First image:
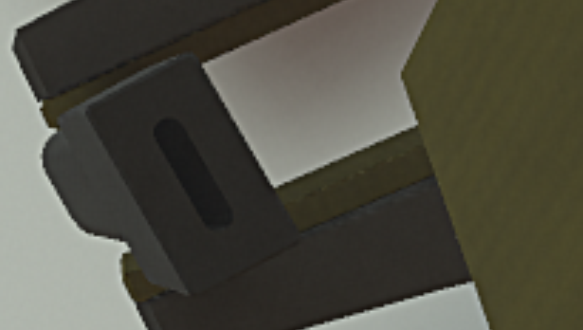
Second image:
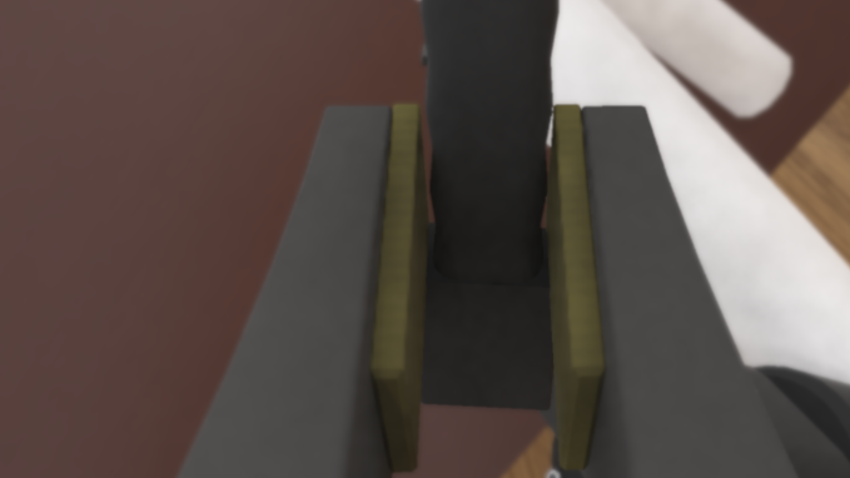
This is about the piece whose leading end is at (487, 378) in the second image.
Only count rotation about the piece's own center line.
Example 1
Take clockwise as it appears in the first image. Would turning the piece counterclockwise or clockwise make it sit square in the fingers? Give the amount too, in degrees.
4 deg clockwise

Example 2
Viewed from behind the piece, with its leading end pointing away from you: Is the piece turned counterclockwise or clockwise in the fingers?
clockwise

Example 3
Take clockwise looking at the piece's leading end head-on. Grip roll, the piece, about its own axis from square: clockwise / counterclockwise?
counterclockwise
